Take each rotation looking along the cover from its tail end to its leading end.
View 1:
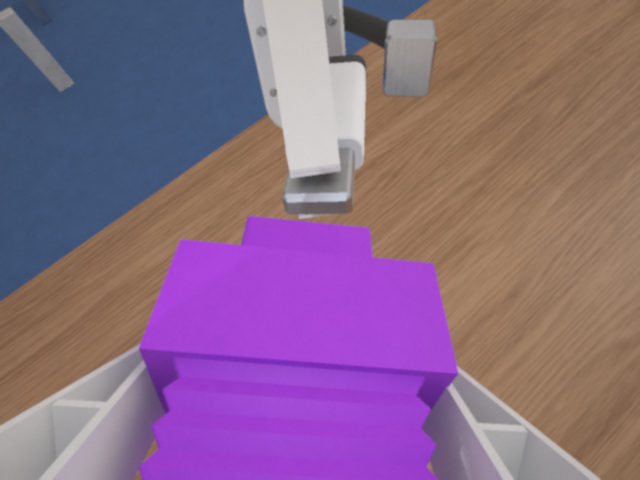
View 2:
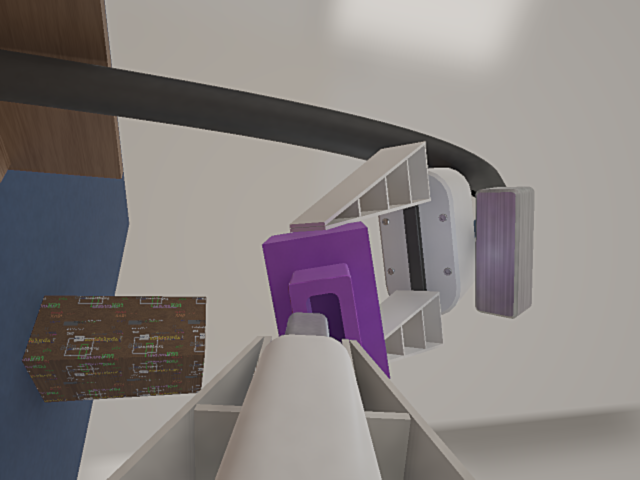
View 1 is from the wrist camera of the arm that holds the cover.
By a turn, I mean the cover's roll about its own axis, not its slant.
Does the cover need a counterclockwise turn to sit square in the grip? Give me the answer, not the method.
yes
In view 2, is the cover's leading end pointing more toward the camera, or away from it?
toward
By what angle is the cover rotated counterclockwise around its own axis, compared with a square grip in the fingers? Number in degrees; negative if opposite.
-2
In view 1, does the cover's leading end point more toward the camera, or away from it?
away
